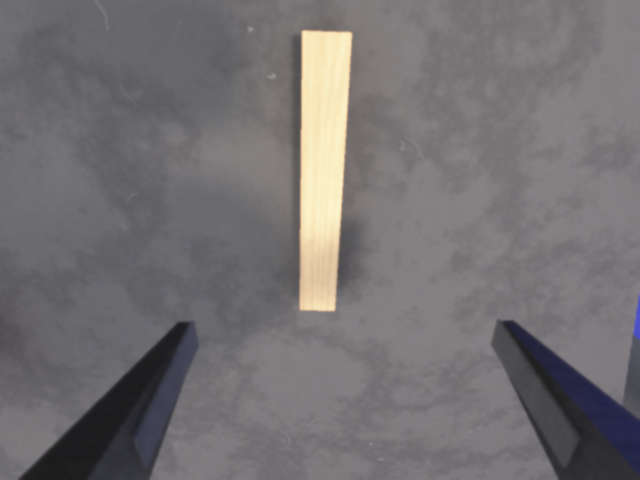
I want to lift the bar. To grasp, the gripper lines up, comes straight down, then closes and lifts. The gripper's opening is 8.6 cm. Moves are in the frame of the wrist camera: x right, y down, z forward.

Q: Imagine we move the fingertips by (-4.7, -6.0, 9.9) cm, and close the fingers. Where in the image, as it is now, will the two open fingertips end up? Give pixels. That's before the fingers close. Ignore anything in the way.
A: (171, 181) and (325, 180)

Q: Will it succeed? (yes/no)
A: no

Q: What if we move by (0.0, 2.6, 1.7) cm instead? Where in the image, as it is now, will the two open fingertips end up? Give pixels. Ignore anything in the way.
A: (213, 398) and (469, 397)
